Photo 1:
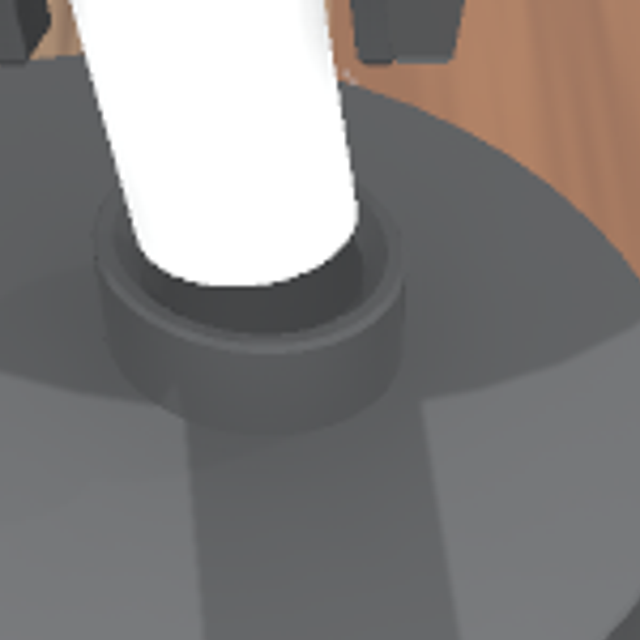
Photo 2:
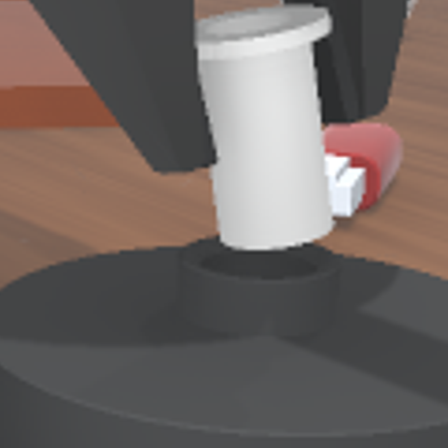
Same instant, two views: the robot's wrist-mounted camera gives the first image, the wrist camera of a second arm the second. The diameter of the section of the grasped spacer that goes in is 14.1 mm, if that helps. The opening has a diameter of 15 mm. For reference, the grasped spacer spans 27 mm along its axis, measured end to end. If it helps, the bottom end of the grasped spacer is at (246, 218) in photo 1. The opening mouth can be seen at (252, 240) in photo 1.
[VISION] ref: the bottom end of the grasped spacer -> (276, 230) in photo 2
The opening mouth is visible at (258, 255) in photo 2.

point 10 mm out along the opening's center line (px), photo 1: (246, 100)
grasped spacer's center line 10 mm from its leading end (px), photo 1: (212, 61)
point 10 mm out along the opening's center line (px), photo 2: (262, 180)
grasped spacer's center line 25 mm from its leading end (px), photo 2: (250, 36)
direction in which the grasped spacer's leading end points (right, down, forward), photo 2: [0.18, 0.94, 0.28]
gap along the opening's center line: 4 mm
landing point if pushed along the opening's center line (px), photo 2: (274, 262)
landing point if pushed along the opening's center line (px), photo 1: (249, 274)

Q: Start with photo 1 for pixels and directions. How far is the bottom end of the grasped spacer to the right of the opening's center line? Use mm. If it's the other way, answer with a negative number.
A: 0

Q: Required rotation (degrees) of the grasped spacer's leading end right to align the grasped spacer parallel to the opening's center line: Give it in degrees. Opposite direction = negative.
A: -9

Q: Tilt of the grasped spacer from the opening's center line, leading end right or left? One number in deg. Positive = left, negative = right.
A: -9

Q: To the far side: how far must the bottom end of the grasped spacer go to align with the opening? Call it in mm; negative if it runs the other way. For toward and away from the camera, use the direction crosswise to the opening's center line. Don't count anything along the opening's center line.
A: +3

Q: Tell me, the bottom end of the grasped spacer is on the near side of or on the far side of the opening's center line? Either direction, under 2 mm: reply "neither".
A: near side

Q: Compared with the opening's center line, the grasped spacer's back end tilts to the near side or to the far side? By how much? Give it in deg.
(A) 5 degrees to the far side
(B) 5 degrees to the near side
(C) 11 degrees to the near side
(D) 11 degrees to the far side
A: A

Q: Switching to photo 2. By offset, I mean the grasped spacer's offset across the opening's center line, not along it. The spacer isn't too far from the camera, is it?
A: No, it isn't.

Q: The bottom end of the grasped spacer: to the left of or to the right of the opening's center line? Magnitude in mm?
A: right, 2 mm
